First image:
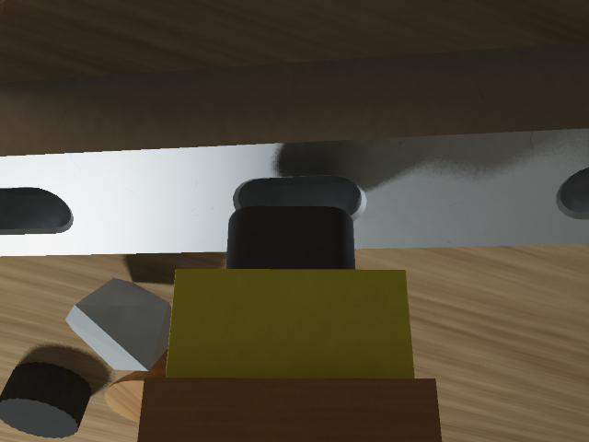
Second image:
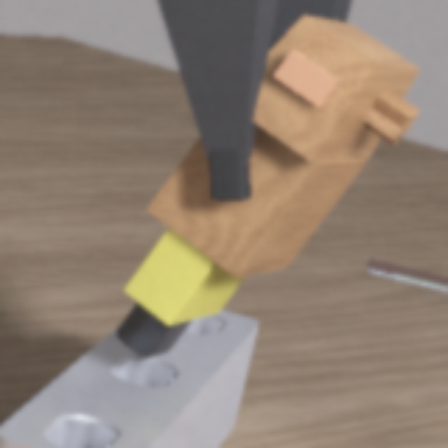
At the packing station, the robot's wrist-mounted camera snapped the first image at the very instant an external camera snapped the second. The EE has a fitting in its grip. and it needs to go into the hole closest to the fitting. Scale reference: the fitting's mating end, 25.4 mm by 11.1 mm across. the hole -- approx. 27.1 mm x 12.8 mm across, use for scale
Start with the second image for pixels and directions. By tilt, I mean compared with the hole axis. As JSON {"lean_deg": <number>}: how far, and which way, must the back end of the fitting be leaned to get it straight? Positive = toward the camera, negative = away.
{"lean_deg": -2}
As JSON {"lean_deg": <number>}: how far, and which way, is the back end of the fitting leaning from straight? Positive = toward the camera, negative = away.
{"lean_deg": 2}
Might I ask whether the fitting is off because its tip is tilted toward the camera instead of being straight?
No
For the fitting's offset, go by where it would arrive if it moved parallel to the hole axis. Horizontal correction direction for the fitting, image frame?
right
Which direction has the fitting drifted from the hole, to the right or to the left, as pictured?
It has drifted to the left.
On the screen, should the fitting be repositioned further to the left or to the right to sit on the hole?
It should be repositioned further to the right.
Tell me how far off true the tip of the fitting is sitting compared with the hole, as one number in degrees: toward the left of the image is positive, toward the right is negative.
22°
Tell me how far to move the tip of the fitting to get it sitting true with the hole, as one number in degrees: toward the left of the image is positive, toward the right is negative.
-22°
